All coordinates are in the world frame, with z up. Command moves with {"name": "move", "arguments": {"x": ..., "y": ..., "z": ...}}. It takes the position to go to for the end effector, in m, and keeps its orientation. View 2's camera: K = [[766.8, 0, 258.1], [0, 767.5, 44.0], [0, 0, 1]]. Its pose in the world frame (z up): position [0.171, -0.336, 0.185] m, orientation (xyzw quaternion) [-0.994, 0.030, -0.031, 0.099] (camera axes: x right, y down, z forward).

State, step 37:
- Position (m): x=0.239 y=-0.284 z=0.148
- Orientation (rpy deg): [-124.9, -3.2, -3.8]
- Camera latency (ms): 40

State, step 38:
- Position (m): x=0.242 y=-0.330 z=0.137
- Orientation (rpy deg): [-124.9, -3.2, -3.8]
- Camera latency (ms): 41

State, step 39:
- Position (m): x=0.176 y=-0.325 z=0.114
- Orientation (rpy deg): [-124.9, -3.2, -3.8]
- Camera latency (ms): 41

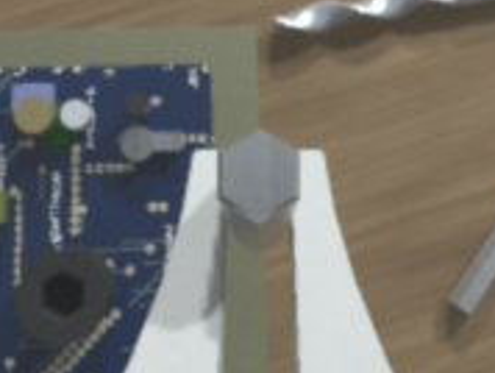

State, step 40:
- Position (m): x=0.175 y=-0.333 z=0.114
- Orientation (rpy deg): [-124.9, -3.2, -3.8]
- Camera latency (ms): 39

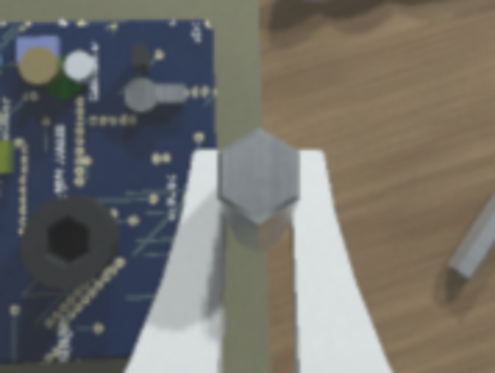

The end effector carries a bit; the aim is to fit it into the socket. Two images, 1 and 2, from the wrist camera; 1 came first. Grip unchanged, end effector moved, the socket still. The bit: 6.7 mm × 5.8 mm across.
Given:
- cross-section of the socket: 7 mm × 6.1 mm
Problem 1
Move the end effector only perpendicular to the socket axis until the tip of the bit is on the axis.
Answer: {"name": "move", "arguments": {"x": 0.147, "y": -0.333, "z": 0.114}}
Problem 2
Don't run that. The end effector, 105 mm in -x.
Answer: {"name": "move", "arguments": {"x": 0.070, "y": -0.333, "z": 0.114}}
